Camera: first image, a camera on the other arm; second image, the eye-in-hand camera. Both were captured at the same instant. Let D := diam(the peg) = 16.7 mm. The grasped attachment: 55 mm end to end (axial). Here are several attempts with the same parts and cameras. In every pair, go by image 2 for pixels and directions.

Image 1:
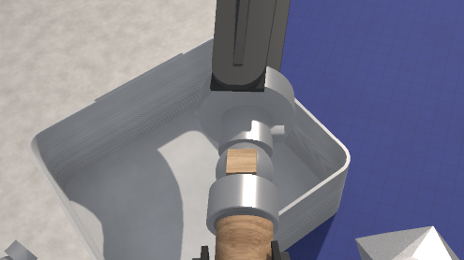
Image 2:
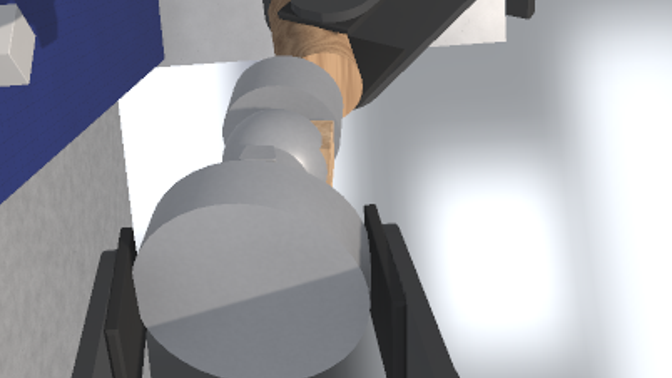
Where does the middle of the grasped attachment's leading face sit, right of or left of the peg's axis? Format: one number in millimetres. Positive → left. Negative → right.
7.4
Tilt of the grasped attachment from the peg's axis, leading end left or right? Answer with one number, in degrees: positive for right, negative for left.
11
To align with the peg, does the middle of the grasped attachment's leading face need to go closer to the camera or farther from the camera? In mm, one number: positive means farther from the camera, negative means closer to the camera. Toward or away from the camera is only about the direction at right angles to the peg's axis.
-0.6
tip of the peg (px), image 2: [321, 89]
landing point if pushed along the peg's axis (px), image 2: [286, 99]

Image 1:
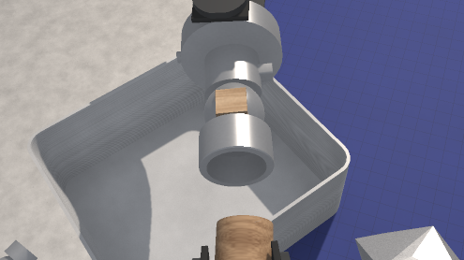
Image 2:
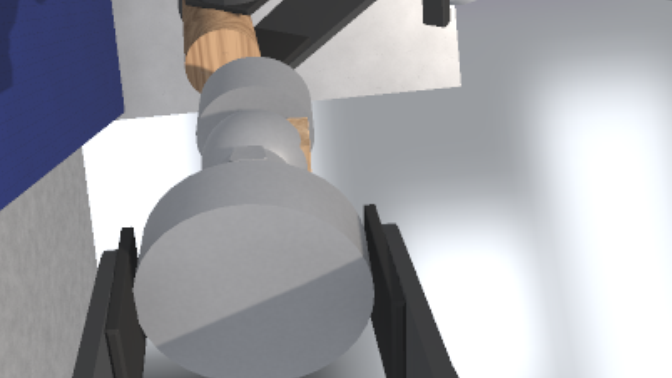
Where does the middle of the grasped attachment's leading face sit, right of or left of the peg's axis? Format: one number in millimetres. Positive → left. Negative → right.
-5.1
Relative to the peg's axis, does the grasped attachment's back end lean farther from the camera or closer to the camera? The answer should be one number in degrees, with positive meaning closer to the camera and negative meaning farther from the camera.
-4
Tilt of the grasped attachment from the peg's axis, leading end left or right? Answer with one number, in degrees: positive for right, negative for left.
6
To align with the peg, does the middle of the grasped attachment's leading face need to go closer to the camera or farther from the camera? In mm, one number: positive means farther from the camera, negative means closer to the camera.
-2.7
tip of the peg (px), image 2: [223, 65]
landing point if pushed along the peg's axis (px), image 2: [248, 72]

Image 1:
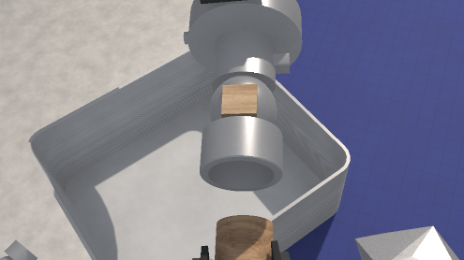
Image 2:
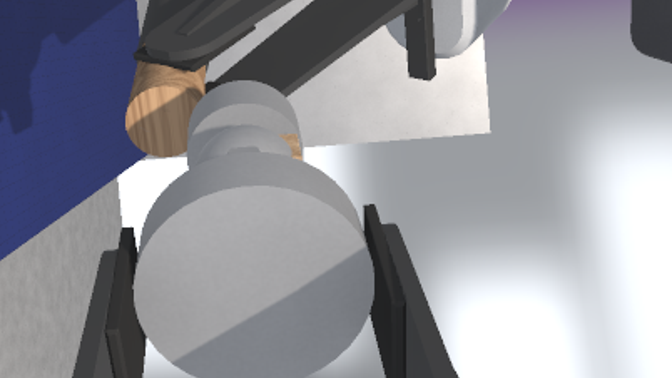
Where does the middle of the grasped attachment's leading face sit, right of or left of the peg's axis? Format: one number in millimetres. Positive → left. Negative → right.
-16.5
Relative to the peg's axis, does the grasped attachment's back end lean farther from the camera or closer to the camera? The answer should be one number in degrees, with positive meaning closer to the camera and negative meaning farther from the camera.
0
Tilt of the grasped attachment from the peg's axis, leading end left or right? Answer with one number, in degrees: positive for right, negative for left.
0
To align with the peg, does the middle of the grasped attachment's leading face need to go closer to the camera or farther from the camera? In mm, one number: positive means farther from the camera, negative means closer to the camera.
2.5
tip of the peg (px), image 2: [164, 122]
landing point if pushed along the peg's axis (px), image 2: [242, 113]
